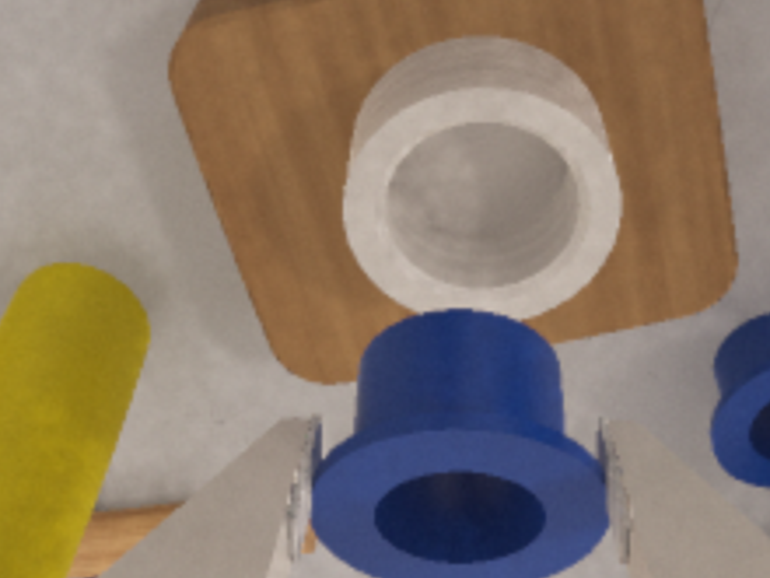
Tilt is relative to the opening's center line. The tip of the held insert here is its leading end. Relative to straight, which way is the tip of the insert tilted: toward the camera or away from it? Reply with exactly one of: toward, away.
toward

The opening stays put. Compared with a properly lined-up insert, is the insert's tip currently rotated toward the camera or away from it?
The tip is rotated 10° toward the camera.

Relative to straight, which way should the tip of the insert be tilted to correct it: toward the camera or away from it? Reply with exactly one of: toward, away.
away

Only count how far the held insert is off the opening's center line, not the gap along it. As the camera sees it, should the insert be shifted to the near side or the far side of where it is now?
the near side

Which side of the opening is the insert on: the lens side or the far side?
the far side

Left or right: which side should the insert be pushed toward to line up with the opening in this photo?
right

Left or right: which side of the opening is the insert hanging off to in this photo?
left
